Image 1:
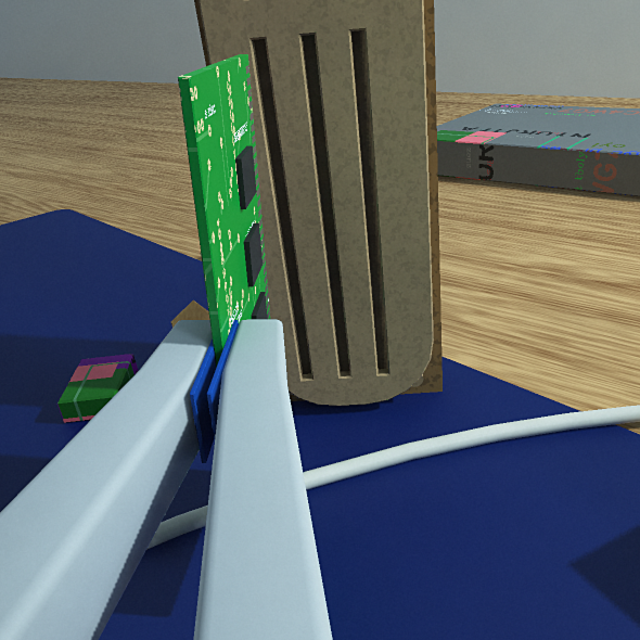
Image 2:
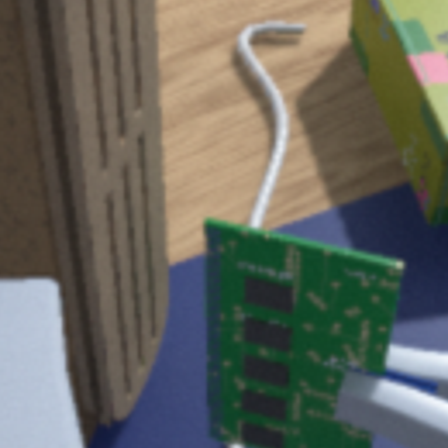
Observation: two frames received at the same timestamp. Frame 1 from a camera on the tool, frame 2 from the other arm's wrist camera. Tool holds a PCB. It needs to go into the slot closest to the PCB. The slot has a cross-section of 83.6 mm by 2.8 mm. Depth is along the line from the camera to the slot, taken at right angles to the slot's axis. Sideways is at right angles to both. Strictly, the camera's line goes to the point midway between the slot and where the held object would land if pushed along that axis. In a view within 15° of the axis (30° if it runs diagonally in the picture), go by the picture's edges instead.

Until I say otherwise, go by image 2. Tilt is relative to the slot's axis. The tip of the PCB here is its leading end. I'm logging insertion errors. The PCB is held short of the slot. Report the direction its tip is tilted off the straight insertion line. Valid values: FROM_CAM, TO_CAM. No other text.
FROM_CAM
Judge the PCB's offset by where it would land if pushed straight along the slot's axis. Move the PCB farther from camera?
Yes
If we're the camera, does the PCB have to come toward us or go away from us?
away from us
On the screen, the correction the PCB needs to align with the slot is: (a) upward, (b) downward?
(a) upward
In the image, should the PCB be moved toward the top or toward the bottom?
Top
